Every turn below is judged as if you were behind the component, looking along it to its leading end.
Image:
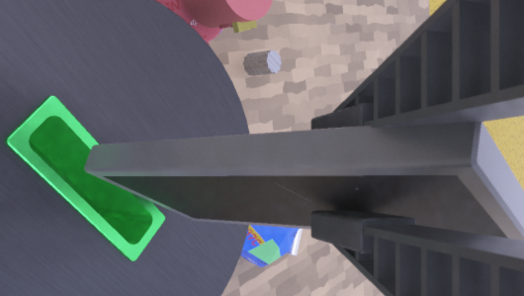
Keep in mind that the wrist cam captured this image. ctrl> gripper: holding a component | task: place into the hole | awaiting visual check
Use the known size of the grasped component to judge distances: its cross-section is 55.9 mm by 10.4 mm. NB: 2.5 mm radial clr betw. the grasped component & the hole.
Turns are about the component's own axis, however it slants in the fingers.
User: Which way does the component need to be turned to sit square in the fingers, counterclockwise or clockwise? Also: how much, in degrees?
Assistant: Counterclockwise, 22°
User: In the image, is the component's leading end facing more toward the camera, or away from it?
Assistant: Away
